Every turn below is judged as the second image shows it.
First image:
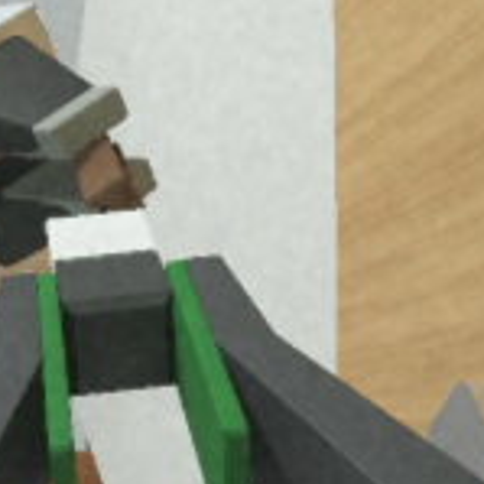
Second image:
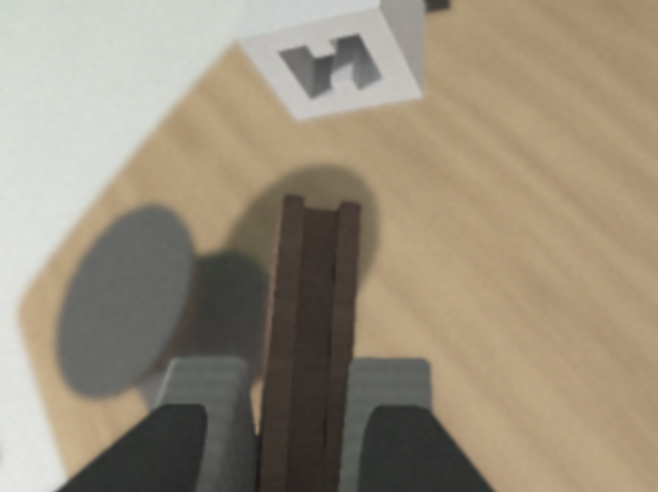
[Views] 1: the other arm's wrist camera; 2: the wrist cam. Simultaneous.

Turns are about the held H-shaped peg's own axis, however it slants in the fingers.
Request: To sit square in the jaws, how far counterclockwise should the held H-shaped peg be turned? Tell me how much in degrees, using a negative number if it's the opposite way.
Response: 14

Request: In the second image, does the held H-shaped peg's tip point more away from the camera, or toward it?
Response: away

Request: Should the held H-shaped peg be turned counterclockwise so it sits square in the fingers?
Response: yes

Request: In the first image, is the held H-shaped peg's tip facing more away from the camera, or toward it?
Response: toward
